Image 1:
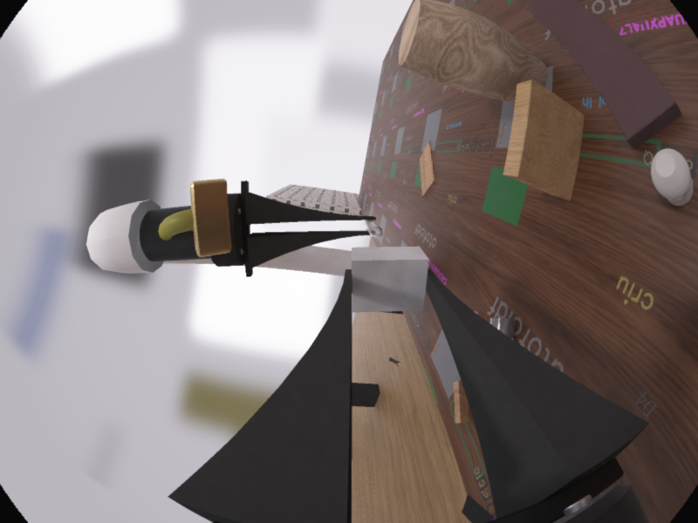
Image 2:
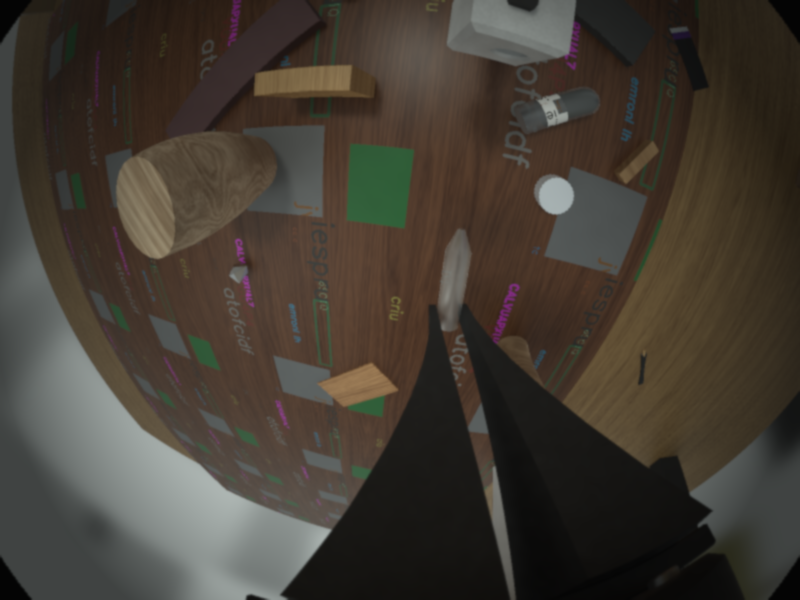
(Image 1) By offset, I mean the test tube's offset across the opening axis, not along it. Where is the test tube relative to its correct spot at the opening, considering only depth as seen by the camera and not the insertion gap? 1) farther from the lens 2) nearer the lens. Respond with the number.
2
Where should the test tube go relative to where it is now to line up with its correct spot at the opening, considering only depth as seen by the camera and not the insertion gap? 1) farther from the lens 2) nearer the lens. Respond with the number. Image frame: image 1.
1
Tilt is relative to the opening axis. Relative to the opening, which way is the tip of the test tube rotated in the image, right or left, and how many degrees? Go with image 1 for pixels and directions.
Right, 8.3 degrees
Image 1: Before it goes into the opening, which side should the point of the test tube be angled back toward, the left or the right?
It should be angled back toward the left.
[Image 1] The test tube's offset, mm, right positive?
4.6 mm
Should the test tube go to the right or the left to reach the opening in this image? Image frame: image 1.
The left
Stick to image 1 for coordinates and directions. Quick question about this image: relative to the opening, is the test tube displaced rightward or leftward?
It's displaced rightward.
